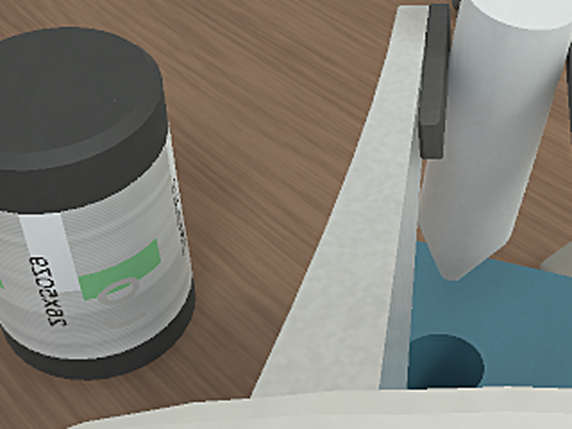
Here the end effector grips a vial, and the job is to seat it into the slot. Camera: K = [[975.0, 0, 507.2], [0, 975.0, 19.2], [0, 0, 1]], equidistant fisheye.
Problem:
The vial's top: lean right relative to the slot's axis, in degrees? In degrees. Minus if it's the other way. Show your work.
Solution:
Tip at [451, 272]
30 mm back along its center line: [492, 114]
If it were straight, that would be at [462, 94]
The difference has a component of 30.2 px right
At about 8.48 px/mm, that's 30.2 / 8.48 = 3.6 mm
Its top leans asin(3.6 / 30) = 7° that way, so its tip points left
So: 7

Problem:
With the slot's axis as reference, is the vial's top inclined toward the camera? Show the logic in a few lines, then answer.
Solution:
Tip at [451, 272]
30 mm back along its center line: [492, 114]
If it were straight, that would be at [462, 94]
The difference has a component of 15.0 px toward the camera
At about 4.91 px/mm, that's 15.0 / 4.91 = 3.1 mm
Its top leans asin(3.1 / 30) = 6° that way, so its tip points away from the camera
So: yes

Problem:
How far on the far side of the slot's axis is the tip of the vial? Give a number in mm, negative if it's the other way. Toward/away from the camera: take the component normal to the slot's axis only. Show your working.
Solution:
Tip at [451, 272], slot at [440, 366]
Gap along the axis ≈ 19.8 mm
Pushed straight in, it lands at [445, 362]
Its miss has a component of 4.4 px away from the camera
Scale that way ≈ 5.03 px/mm
Offset = 4.4 / 5.03 = 0.9 mm
So: 0.9

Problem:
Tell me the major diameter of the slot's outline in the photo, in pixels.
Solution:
87

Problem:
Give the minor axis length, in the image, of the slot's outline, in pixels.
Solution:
66

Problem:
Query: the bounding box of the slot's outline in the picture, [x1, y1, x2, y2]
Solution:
[397, 333, 483, 400]

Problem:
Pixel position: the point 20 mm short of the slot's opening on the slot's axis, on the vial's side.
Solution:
[445, 275]
